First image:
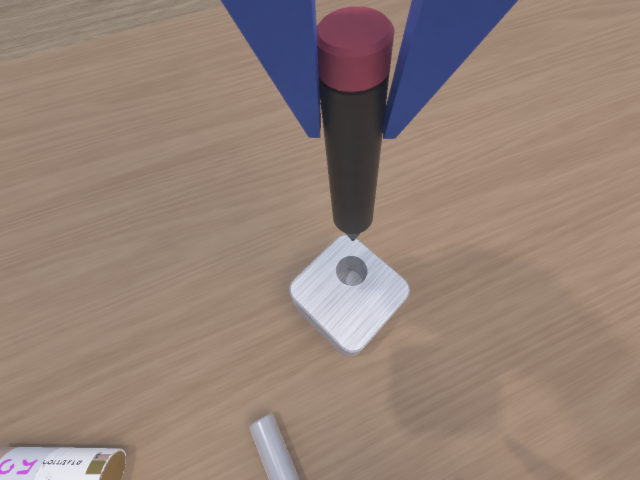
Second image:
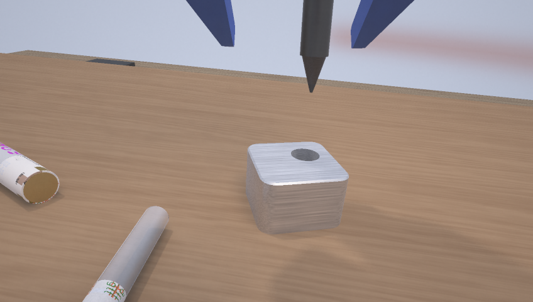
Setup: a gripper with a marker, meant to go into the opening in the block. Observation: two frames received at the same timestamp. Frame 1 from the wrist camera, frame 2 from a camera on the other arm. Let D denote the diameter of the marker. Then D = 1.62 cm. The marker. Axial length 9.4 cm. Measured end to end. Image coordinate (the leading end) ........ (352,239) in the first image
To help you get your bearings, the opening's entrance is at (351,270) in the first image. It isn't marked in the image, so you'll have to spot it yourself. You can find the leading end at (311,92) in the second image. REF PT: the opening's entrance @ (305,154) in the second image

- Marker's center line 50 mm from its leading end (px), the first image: (353,170)
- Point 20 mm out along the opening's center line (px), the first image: (354,257)
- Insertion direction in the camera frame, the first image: [0.01, 0.42, 0.91]
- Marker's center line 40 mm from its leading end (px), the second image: (316,19)
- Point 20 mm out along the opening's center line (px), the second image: (308,124)
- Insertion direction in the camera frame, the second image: [-0.06, 0.90, 0.42]
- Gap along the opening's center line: 39.5 mm
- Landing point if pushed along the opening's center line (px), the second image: (303,153)
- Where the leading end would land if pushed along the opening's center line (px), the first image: (348,268)
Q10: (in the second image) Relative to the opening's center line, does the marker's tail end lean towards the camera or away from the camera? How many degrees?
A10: Away, 3.3 degrees
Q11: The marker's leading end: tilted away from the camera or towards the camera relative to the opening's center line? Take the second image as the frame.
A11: Towards
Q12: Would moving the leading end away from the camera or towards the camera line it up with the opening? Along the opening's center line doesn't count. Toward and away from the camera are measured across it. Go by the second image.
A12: Towards
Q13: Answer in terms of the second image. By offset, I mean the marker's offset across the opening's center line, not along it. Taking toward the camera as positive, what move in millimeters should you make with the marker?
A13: 2.1 mm
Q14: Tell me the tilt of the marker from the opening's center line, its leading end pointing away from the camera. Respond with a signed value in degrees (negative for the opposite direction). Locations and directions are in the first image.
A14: -1.3
